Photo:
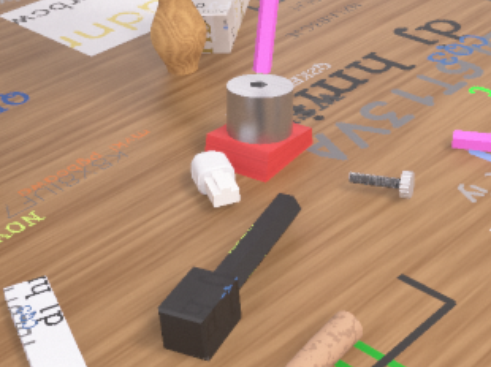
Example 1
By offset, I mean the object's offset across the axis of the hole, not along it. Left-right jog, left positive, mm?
1 mm
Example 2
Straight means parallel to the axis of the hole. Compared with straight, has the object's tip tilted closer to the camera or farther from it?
Closer to the camera.
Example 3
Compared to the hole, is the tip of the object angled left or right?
Left.
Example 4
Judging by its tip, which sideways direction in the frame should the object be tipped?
Right
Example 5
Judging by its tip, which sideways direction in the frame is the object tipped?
Left
